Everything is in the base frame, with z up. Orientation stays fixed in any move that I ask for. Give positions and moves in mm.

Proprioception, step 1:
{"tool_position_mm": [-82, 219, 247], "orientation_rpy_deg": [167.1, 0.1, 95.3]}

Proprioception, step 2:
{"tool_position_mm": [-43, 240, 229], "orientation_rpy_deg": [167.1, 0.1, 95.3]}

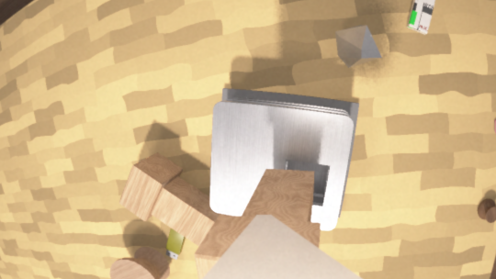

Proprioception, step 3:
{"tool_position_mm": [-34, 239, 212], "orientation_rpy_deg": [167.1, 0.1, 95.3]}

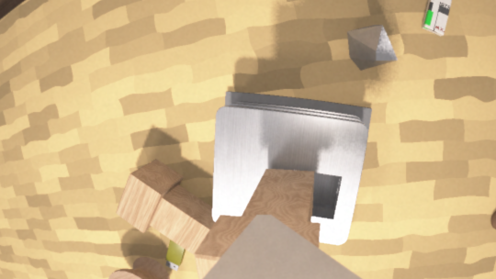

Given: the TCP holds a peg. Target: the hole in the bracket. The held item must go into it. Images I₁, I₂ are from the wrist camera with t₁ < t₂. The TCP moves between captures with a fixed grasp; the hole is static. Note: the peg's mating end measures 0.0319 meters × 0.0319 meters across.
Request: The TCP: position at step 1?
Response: [-82, 219, 247]

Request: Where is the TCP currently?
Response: [-34, 239, 212]

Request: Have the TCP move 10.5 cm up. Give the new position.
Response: [-34, 239, 317]
